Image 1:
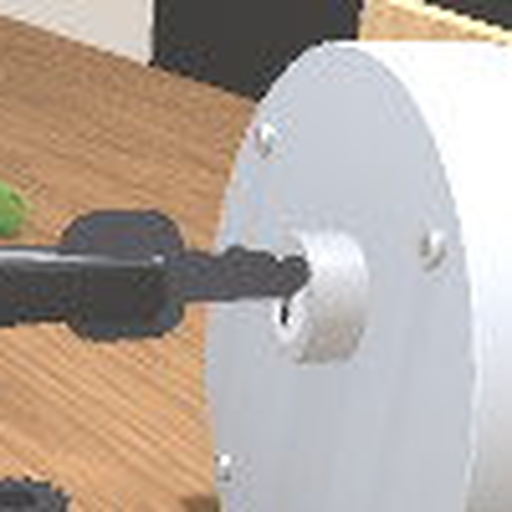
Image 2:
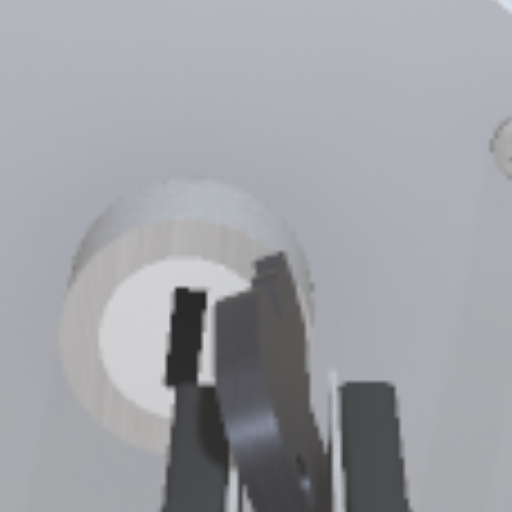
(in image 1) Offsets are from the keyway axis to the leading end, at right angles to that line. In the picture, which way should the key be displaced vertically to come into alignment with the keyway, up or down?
Down

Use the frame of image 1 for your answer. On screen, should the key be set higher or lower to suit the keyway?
lower

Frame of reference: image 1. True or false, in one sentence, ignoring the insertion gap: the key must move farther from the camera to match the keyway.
True, it must move farther from the camera.

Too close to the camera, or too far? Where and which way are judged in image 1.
Too close.

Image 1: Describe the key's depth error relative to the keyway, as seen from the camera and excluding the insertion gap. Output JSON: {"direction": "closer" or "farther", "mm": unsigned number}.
{"direction": "closer", "mm": 8.8}

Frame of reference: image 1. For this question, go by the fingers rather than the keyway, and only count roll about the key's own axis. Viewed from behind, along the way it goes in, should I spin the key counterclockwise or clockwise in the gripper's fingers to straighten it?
clockwise

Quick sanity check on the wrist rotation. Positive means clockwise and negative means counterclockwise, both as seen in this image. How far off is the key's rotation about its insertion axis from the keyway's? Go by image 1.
-25°
